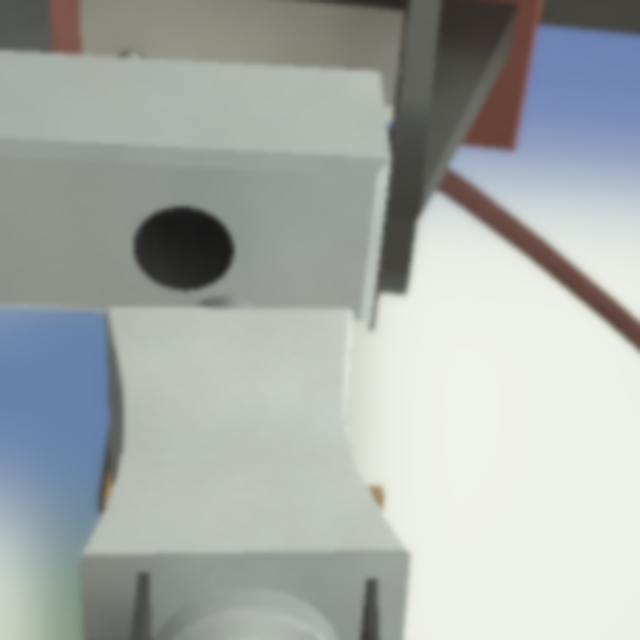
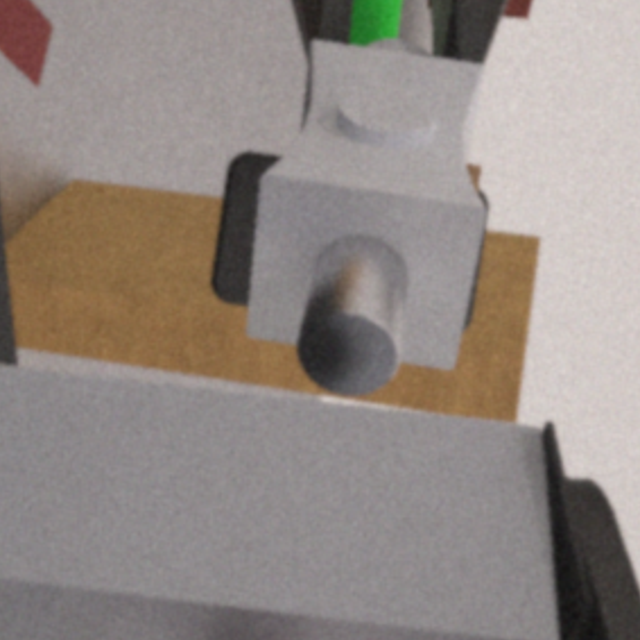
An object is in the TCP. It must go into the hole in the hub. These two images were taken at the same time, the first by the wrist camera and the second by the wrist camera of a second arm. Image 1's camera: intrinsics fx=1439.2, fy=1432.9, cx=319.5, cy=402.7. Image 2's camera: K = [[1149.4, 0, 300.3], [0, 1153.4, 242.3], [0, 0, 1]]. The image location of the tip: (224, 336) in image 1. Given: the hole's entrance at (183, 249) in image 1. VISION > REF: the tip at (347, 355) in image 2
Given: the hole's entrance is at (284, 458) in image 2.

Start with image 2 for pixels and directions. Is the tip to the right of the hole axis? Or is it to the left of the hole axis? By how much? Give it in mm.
4.2 mm right
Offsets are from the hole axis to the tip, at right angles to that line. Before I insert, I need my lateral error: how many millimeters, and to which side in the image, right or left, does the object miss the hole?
4.2 mm, right
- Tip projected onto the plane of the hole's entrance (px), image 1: (226, 285)
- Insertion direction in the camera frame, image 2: [-0.10, 0.65, -0.76]
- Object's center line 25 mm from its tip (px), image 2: (371, 215)
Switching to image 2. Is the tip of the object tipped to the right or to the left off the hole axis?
Left
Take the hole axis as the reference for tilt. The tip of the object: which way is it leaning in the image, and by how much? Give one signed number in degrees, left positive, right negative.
3°
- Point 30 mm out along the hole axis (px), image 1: (165, 453)
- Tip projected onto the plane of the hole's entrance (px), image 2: (340, 432)
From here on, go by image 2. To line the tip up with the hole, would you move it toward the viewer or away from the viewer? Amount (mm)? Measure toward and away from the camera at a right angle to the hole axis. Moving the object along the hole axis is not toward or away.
4.1 mm away
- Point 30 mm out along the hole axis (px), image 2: (316, 224)
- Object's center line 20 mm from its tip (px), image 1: (231, 443)
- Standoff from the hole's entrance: 8.4 mm
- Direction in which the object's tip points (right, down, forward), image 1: [-0.09, -0.48, 0.87]
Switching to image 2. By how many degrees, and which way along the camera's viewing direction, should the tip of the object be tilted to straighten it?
10° away from the camera
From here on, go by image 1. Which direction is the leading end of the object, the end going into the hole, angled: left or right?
left
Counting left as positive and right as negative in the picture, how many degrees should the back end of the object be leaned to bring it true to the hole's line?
2°
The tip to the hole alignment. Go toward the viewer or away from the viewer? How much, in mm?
3.9 mm toward
